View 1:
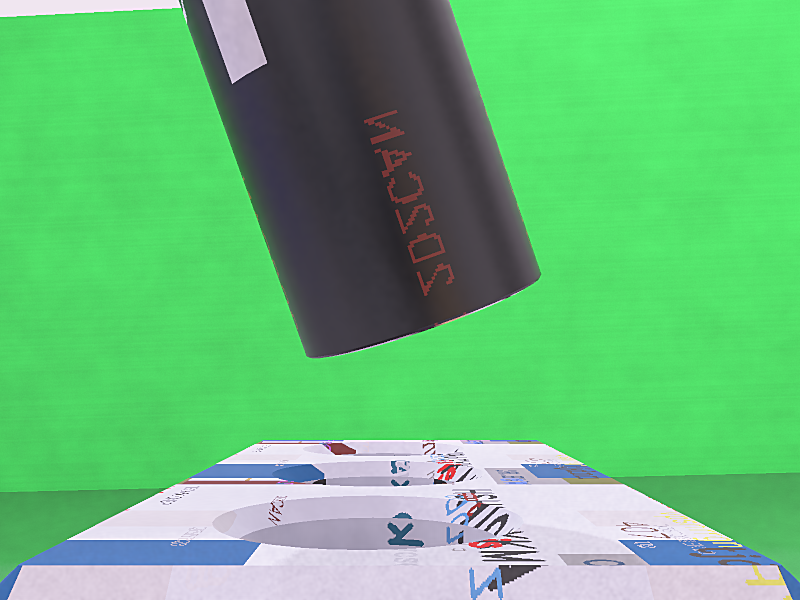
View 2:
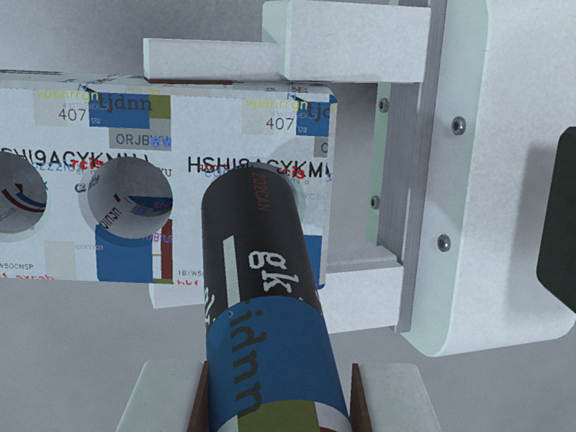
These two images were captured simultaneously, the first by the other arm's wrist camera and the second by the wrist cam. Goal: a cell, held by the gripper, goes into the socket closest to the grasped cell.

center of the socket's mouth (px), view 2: (255, 205)
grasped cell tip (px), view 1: (424, 317)
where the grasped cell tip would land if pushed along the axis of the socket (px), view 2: (252, 187)
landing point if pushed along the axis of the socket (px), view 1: (424, 516)
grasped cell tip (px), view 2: (248, 205)
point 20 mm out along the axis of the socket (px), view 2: (251, 230)
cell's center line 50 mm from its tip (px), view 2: (274, 387)
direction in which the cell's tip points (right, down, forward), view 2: [-0.13, -0.59, 0.79]
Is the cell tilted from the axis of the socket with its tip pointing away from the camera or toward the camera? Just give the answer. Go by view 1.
away
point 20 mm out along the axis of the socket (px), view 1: (369, 277)
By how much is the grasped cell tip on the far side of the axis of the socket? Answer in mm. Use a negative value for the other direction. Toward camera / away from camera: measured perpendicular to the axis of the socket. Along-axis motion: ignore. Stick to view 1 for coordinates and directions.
1
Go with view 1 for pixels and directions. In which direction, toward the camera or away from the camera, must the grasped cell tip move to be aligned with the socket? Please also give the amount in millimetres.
toward, 1 mm
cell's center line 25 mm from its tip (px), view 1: (326, 35)
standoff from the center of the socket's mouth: 17 mm
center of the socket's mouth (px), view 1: (368, 517)
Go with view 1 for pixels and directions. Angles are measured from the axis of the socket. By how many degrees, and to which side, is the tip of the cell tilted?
19° to the right
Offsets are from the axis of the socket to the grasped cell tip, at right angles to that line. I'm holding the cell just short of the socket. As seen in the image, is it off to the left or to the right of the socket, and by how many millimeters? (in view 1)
To the right, 5 mm
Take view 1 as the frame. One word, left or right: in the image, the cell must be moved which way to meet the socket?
left
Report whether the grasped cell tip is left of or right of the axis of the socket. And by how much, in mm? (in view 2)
left, 2 mm
